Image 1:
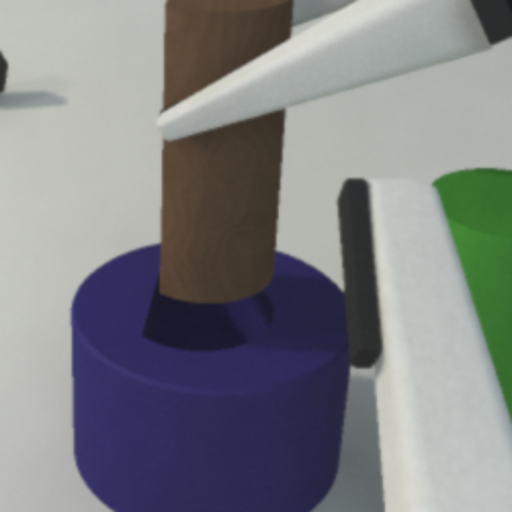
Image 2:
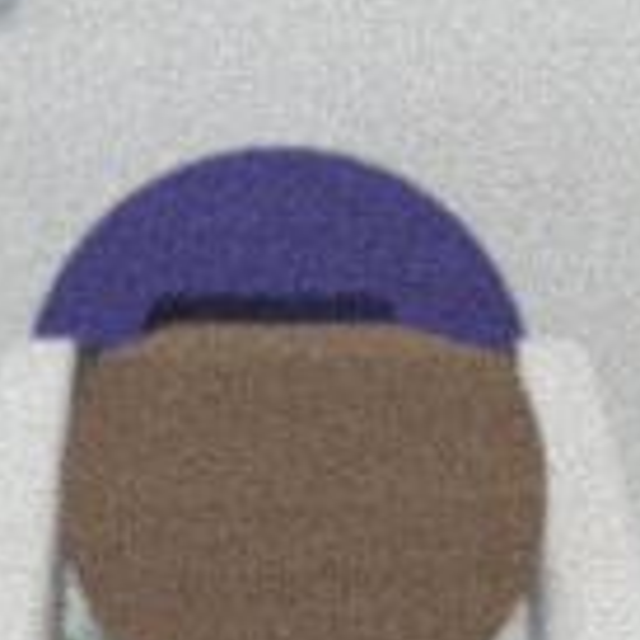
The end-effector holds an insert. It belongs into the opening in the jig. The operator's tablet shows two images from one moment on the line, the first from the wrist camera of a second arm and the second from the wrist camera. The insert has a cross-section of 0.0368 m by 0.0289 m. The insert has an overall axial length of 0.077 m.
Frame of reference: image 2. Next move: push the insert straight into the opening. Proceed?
Yes. It's lined up and straight, so guide it straight in.
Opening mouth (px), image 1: (197, 307)
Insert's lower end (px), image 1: (205, 267)
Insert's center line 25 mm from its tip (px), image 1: (209, 183)
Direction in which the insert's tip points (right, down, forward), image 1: [-0.01, 0.89, 0.46]
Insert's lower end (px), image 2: (282, 401)
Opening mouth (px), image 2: (270, 382)
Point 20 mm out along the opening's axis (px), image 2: (271, 394)
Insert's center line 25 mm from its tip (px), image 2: (287, 421)
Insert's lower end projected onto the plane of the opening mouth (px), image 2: (281, 393)
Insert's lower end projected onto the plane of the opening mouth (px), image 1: (204, 305)
